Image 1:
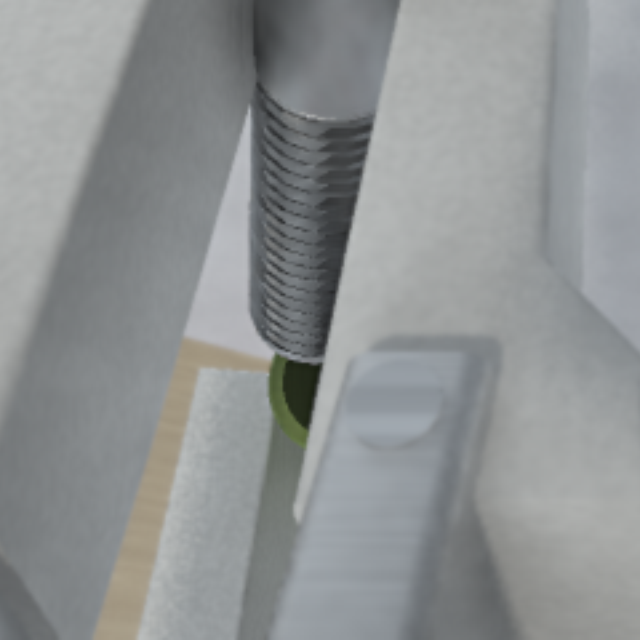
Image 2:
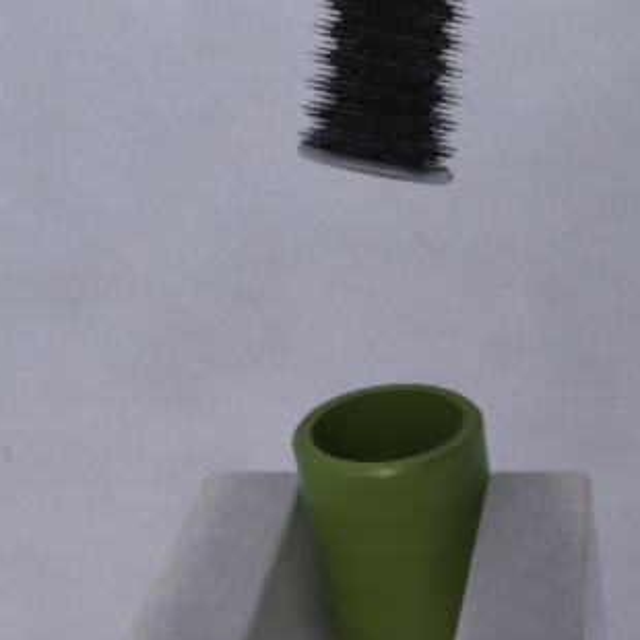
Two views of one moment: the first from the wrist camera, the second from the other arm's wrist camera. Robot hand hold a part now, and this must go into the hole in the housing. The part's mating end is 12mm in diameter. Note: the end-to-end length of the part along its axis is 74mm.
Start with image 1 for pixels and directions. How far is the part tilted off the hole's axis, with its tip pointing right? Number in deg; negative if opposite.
-13

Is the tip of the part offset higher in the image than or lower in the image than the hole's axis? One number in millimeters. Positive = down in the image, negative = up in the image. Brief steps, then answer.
Tip at (317,305), hole at (345,375)
Gap along the axis ≈ 20.9 mm
Pushed straight in, it lands at (367,354)
Its miss has a component of 20.5 px up in the image
Scale that way ≈ 10.15 px/mm
Offset = 20.5 / 10.15 = 2.0 mm
Answer: -2.0

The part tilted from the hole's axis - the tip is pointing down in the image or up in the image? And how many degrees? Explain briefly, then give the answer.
Tip at (317,305)
30 mm back along its center line: (330,120)
If it were straight, that would be at (221,210)
The difference has a component of 98.8 px up in the image
At about 12.81 px/mm, that's 98.8 / 12.81 = 7.7 mm
Its tail end leans asin(7.7 / 30) = 15° that way, so its tip points down in the image
Answer: 15° down

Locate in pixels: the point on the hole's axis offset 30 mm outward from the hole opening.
(265,304)

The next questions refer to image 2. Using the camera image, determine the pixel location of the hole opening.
(388,424)

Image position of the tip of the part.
(375,169)

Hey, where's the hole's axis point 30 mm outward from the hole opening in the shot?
(323,52)

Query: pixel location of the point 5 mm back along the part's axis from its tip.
(383,101)

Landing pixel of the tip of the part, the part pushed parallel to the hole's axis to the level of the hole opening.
(414,412)
